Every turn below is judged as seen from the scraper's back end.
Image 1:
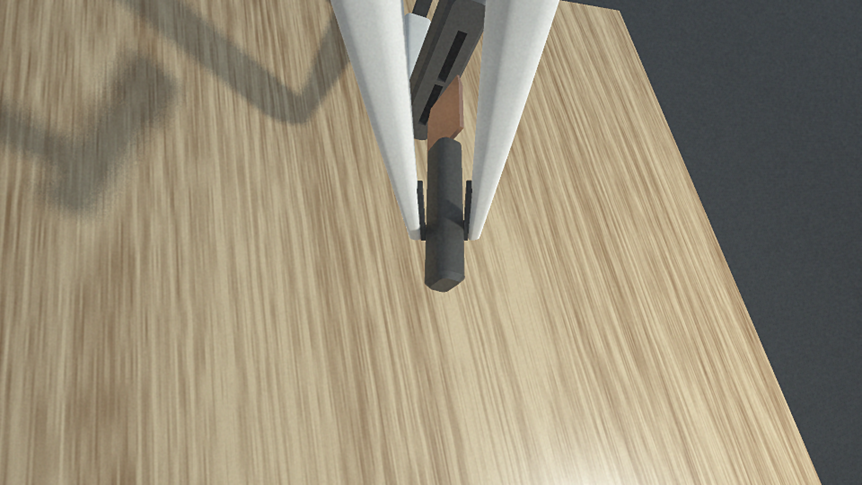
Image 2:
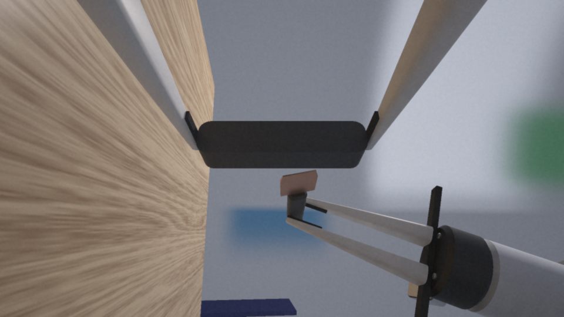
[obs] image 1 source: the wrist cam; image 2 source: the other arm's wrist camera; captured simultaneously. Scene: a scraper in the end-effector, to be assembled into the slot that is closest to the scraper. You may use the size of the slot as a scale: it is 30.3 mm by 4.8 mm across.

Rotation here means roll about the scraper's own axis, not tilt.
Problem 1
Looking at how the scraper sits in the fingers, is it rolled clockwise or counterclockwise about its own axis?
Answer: Clockwise
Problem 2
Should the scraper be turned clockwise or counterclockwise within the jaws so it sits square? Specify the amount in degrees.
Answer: 32° counterclockwise
